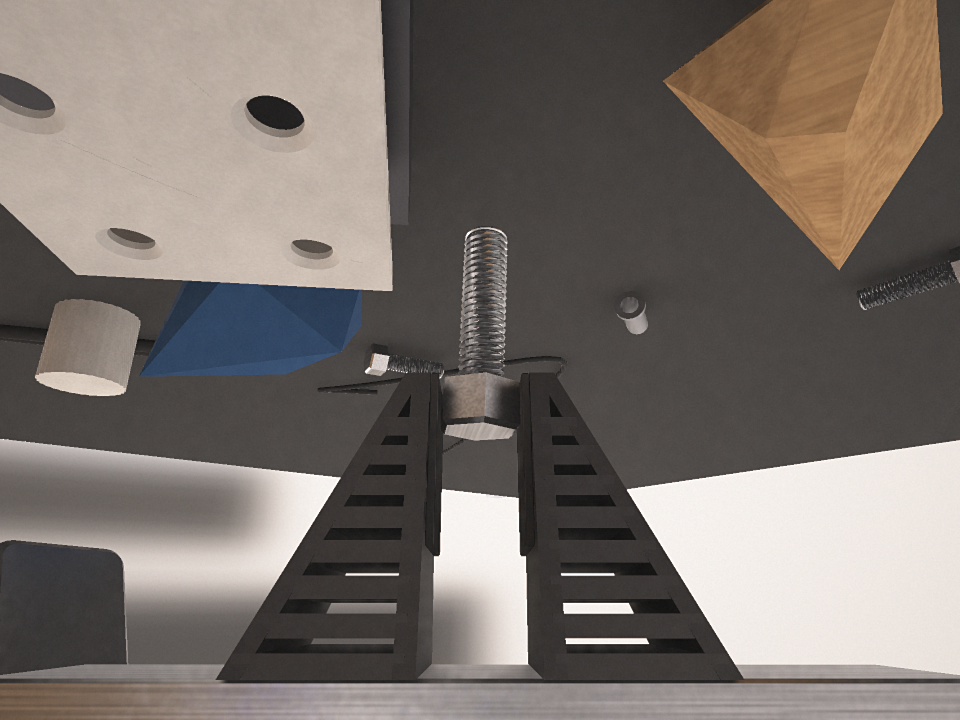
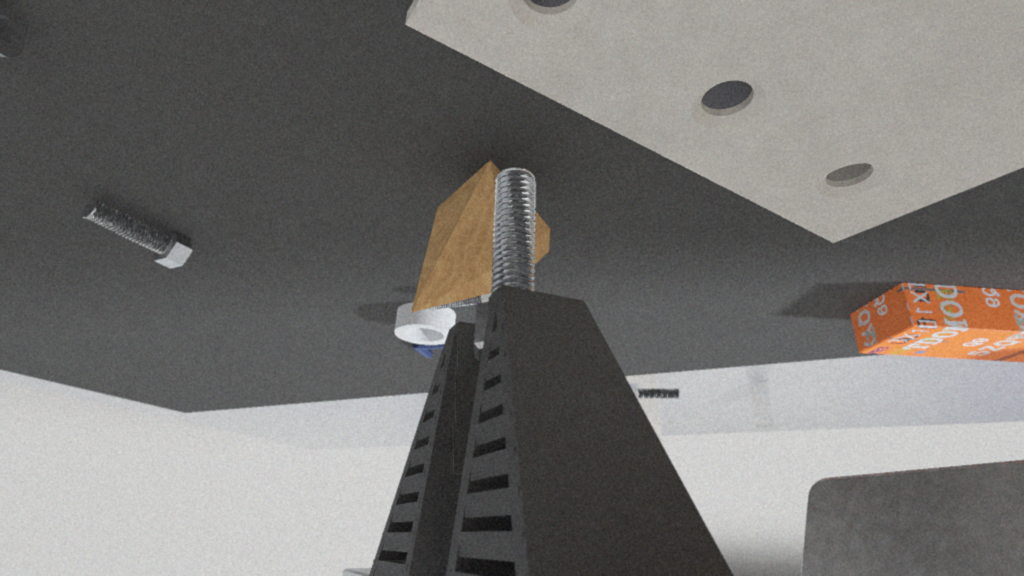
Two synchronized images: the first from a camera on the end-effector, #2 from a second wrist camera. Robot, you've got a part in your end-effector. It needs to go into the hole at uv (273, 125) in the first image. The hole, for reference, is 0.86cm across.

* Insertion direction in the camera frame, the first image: [0.00, -0.94, 0.35]
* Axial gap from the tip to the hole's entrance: 3.8 mm
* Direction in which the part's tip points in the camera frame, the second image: [0.02, -0.90, 0.44]
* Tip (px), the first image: (486, 236)
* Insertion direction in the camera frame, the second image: [0.04, -0.91, 0.41]
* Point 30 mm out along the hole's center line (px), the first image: (245, 307)
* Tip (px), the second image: (515, 178)
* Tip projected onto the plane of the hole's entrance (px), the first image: (486, 219)
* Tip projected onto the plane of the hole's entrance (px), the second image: (516, 162)
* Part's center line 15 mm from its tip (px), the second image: (514, 244)

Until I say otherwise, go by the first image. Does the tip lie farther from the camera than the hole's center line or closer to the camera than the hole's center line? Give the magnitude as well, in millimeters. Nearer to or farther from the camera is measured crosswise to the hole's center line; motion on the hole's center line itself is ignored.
18.4 mm farther

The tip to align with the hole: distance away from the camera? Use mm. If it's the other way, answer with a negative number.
-18.4
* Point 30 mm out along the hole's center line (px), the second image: (751, 262)
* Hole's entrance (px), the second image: (728, 105)

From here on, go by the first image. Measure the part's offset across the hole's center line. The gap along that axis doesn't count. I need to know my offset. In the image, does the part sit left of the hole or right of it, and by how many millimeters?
Right of it, 35.7 mm

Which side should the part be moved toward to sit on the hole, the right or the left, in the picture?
left
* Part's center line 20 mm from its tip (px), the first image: (482, 336)
